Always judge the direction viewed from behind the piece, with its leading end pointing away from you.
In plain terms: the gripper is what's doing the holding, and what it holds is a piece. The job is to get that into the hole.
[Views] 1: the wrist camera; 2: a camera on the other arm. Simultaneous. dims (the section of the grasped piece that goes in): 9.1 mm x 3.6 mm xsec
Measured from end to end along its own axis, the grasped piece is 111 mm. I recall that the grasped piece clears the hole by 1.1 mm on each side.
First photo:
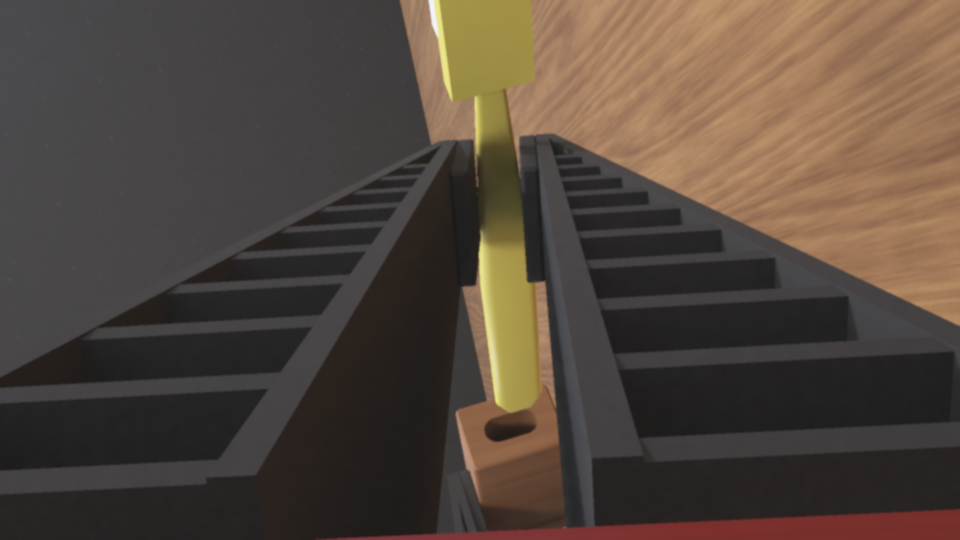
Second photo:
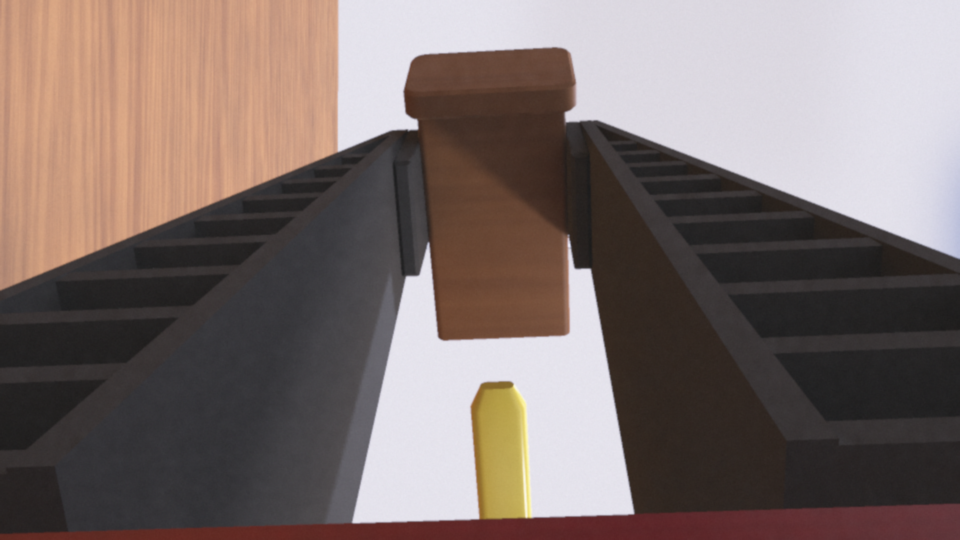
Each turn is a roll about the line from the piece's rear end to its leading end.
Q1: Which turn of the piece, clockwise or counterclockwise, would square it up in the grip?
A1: Clockwise
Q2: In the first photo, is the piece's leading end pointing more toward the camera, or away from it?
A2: Away
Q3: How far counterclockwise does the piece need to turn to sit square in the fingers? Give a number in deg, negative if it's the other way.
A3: -15
